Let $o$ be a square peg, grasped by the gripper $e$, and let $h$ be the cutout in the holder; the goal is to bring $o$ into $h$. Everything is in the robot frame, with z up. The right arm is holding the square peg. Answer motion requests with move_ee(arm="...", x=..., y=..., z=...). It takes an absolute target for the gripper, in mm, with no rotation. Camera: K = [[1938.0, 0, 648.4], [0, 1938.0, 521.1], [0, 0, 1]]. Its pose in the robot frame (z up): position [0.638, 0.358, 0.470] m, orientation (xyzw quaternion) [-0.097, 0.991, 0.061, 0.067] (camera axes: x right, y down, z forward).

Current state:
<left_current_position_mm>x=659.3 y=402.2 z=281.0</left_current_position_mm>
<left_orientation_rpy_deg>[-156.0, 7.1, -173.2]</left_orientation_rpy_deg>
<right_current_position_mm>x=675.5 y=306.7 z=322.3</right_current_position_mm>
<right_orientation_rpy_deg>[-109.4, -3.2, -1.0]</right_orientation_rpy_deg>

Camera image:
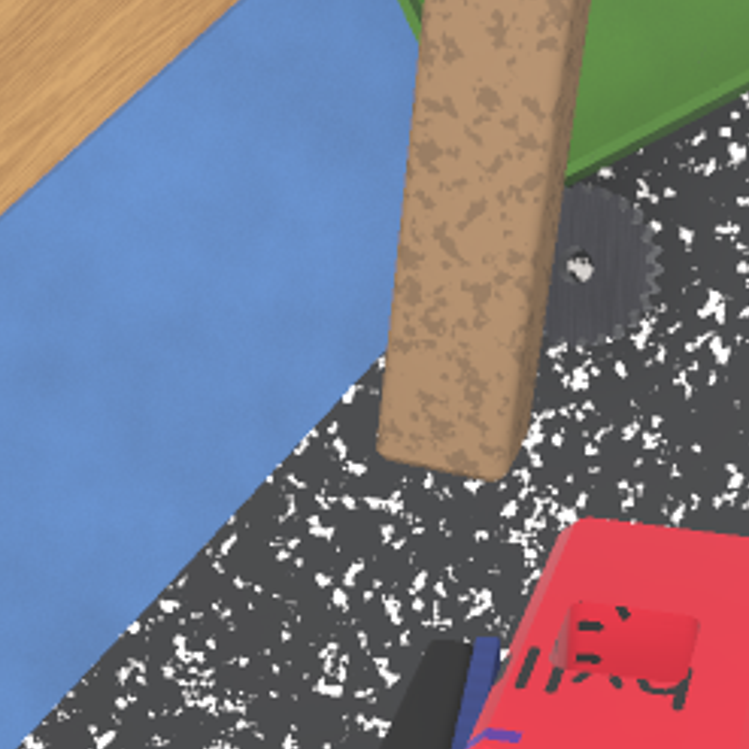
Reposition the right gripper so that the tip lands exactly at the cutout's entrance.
move_ee(arm="right", x=657.1, y=321.7, z=318.3)
